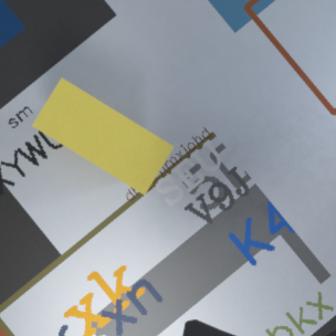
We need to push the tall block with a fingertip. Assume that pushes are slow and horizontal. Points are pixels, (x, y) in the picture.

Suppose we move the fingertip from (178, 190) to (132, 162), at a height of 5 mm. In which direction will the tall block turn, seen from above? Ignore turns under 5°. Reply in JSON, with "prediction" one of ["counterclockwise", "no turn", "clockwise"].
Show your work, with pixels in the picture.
In the picture, it goes mostly left.
The center of mass is at (100, 139).
The push's line passes through the center of mass.
Pushing left, through the center of mass, slides it with almost no turn.
Answer: {"prediction": "no turn"}
